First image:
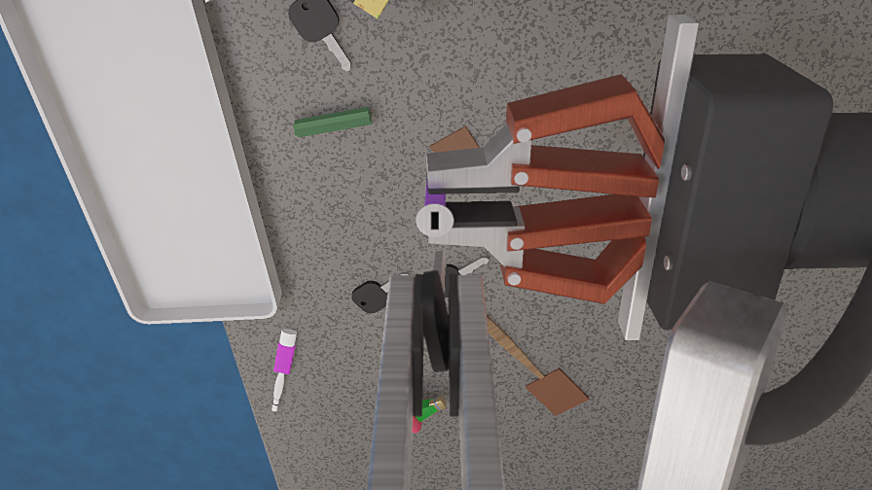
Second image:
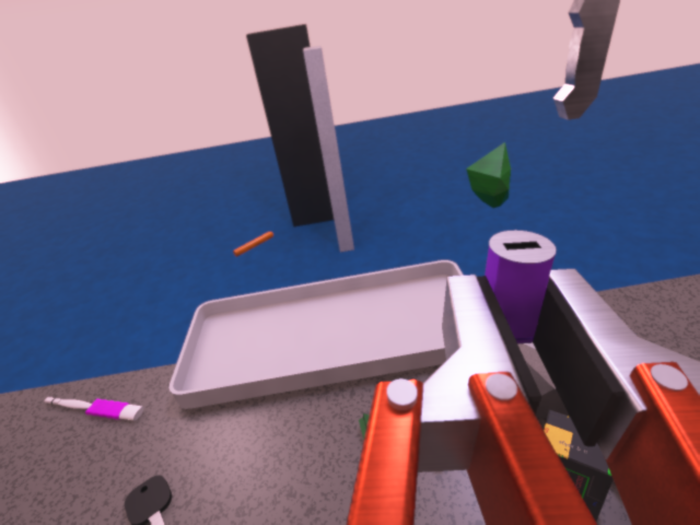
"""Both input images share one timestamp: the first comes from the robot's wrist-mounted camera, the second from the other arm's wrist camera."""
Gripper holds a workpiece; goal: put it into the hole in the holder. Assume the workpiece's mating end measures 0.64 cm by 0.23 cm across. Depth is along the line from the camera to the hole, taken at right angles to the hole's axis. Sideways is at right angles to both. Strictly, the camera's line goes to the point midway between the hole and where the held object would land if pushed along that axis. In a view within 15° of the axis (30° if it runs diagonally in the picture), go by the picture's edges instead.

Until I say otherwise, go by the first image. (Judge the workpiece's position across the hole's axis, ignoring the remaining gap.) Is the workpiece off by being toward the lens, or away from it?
Toward the lens, 2.4 mm.
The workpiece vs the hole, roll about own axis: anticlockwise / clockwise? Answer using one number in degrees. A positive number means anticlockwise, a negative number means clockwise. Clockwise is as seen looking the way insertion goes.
10
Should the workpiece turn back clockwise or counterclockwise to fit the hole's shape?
clockwise
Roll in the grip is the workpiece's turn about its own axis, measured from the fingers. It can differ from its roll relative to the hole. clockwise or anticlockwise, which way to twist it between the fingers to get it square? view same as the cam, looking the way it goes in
clockwise
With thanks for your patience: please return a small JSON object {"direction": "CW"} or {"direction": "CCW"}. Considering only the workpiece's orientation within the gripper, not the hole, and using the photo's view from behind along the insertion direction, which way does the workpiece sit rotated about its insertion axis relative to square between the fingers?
{"direction": "CCW"}
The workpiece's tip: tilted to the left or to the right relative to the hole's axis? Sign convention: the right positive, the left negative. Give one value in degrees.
2
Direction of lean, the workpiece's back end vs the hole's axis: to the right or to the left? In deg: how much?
left, 2°
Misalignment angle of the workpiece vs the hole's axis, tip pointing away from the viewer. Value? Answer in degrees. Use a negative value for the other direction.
0
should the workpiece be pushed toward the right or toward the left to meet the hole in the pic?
toward the left
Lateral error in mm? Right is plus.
2.6 mm
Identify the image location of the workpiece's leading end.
(441, 254)
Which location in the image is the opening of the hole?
(434, 220)
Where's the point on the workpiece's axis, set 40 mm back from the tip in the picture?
(434, 338)
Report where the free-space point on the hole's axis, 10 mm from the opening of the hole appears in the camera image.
(433, 235)
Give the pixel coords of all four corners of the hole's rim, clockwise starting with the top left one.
(430, 211), (438, 211), (438, 229), (430, 229)
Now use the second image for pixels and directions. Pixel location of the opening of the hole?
(521, 245)
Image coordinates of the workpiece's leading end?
(569, 117)
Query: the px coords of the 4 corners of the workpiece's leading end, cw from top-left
(559, 116), (570, 115), (579, 118), (568, 119)
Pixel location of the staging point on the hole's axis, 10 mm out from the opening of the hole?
(530, 200)
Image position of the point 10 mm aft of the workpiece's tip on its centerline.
(584, 47)
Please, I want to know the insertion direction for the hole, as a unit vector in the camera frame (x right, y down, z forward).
[0.07, 0.83, 0.55]
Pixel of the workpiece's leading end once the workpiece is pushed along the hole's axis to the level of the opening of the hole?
(538, 252)
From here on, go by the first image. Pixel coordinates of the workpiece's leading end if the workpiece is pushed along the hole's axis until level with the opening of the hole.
(442, 214)
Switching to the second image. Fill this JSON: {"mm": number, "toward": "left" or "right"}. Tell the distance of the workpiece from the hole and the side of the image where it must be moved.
{"mm": 3.2, "toward": "left"}
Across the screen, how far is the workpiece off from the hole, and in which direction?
3.2 mm to the right
